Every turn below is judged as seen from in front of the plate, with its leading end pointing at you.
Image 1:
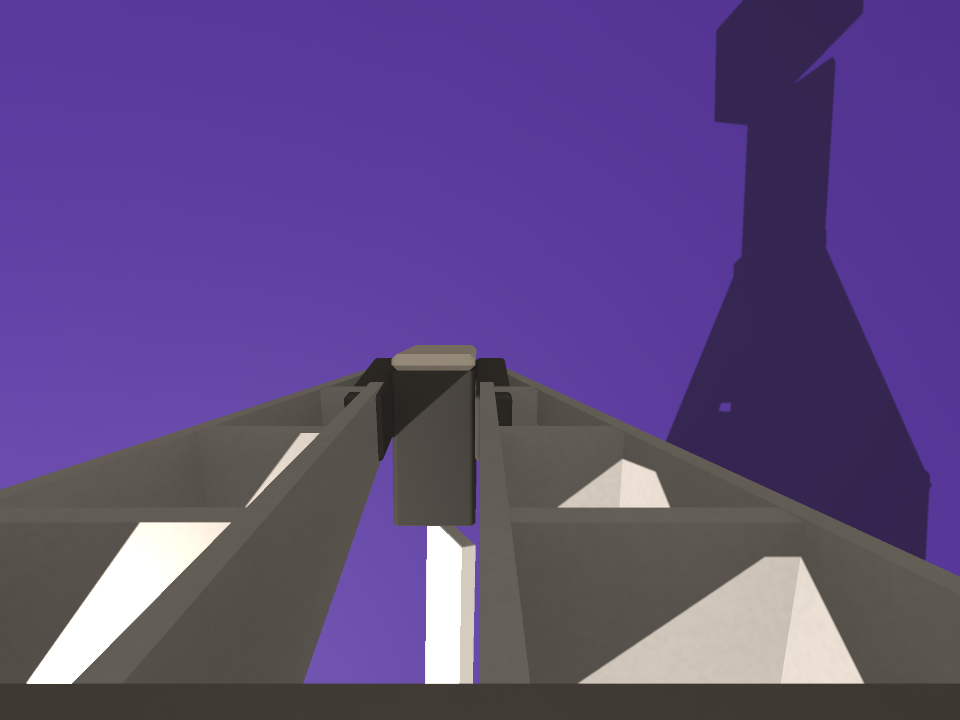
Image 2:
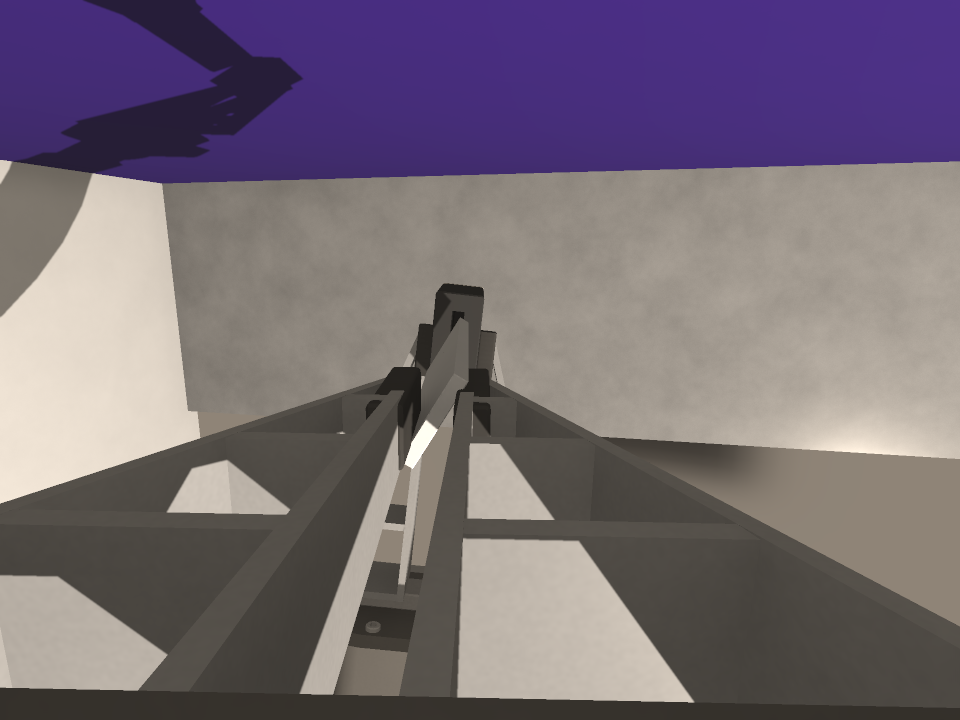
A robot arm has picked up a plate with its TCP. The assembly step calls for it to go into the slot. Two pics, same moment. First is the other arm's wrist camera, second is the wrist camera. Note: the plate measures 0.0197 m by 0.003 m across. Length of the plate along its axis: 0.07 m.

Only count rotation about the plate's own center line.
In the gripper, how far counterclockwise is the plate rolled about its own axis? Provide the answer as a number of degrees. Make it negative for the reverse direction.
30.9
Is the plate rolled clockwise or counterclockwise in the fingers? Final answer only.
counterclockwise
